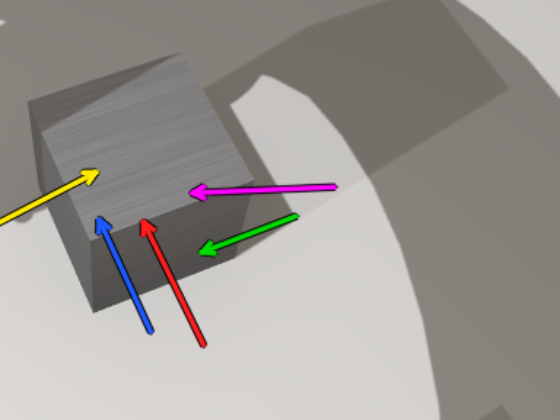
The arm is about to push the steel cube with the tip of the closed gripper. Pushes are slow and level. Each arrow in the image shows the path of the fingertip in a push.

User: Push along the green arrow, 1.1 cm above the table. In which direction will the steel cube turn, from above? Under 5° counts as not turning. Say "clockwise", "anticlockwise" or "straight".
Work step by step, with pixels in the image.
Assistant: The push goes from (295, 216) to (201, 252).
In the image, it goes mostly left.
The center of mass is at (136, 183). Projected to the push's height, it's at (135, 203).
The push's line passes below the center of mass.
Pushing left, below the center of mass, turns it clockwise.
Answer: clockwise
